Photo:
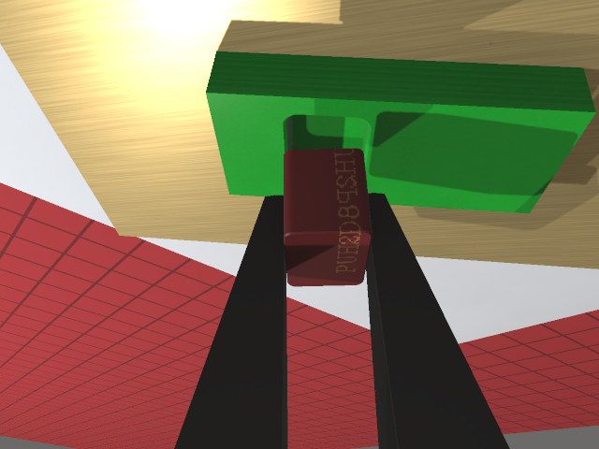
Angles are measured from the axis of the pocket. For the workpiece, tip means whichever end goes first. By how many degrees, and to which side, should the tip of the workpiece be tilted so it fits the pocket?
6° to the right

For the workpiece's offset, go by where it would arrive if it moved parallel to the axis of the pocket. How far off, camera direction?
8 mm too close to the camera.
